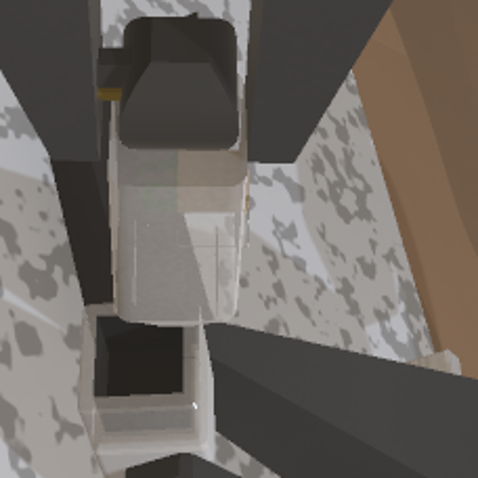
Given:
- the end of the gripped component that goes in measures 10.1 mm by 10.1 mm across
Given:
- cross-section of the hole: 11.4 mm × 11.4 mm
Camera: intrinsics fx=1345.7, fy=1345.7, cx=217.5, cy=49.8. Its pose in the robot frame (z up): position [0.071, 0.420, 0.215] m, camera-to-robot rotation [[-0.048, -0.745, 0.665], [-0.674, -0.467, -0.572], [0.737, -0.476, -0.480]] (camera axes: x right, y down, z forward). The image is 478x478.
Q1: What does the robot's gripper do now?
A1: Swing the gripped component's rear end 7° left, pivoting on its tip. Shift the gripped component 5.8 mm left and 3.2 mm closer to the camera. Then guide it straight in.
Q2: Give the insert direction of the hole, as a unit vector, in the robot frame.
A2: [0.04, -0.79, -0.61]
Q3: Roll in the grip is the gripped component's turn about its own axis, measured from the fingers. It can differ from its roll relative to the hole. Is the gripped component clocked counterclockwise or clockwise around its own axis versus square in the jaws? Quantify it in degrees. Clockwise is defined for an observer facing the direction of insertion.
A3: 0°
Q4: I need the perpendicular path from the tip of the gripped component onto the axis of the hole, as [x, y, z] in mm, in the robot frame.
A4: [-4.3, 2.9, -4.1]
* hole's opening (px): (139, 353)
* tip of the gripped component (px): (175, 310)
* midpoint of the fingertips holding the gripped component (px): (174, 127)
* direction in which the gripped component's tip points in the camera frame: [-0.03, 0.67, 0.74]
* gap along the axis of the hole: 2.6 mm
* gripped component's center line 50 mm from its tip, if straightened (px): (120, 67)
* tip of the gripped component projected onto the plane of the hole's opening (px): (177, 319)
